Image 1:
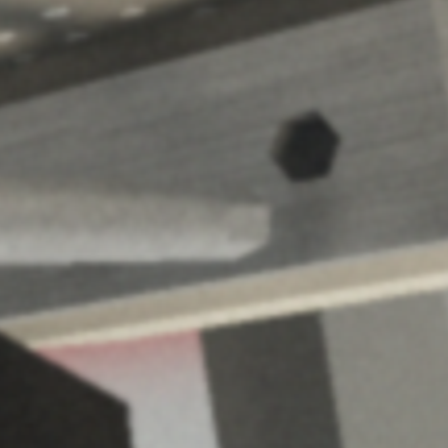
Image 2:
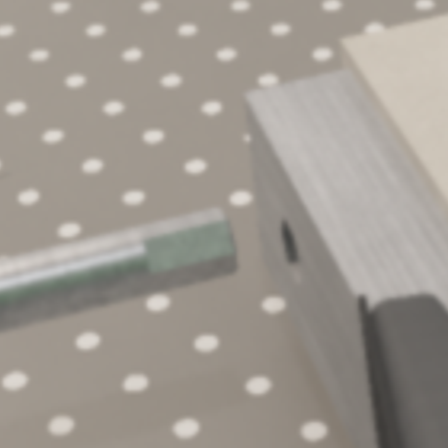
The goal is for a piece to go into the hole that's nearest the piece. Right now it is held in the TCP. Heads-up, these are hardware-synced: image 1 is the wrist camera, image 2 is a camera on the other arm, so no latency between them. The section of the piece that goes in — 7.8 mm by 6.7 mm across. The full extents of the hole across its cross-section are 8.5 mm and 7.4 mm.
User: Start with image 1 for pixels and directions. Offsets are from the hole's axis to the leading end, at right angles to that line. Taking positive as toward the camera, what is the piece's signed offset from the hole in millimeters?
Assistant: -2.8 mm

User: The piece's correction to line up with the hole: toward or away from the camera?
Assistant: Toward

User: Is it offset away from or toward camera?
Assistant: Away

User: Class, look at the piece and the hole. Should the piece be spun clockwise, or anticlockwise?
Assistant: clockwise

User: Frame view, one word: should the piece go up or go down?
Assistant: up

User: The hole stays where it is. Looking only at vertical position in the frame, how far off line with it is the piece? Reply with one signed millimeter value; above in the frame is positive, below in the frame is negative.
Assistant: -8.2 mm
